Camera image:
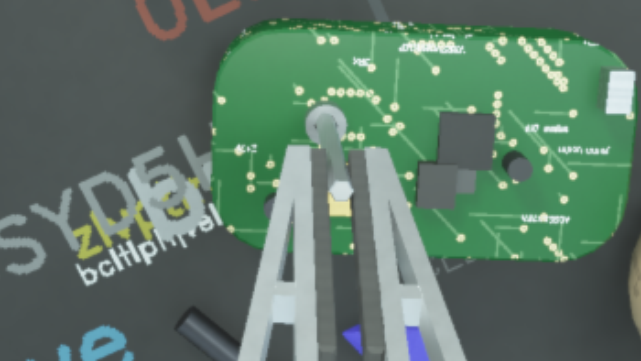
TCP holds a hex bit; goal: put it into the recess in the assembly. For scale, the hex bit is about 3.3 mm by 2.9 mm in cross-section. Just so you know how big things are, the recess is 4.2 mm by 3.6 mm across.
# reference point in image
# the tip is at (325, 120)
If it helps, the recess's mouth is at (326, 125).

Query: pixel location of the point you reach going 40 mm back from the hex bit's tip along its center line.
(339, 183)
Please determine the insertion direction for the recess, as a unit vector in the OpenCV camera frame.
[-0.01, -0.22, 0.98]
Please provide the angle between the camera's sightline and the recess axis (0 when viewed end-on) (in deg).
13 deg
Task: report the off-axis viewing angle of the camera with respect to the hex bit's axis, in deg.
13 deg
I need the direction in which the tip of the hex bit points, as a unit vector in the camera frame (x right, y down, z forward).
[-0.01, -0.22, 0.98]
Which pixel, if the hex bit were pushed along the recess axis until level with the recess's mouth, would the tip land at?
(325, 120)
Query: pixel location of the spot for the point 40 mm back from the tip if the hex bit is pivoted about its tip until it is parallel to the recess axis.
(339, 183)
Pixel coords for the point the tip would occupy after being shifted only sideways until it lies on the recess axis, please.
(326, 125)
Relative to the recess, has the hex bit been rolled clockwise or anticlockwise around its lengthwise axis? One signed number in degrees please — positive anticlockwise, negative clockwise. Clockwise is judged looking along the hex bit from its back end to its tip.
1
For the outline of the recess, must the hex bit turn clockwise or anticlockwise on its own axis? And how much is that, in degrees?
clockwise, 1 deg
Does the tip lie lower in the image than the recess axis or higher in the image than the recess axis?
higher
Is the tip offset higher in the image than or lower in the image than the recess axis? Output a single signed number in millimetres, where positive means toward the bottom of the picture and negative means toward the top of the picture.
-1
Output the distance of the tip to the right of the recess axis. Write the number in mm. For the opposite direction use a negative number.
0
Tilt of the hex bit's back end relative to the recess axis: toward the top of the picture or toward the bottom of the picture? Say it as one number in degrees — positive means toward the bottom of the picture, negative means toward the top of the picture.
0
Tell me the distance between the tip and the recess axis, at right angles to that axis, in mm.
1 mm
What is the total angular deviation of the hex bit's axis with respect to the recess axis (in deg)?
0 deg
